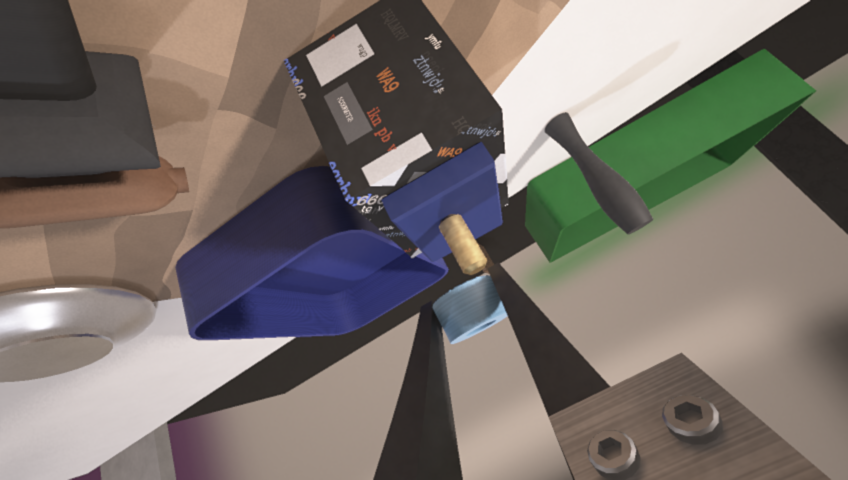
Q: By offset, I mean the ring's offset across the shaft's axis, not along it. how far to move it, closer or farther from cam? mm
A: farther, 3.7 mm

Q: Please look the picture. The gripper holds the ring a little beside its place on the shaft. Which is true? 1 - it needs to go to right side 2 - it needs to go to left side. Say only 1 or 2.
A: 1

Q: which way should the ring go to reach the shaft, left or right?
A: right

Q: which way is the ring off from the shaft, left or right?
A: left
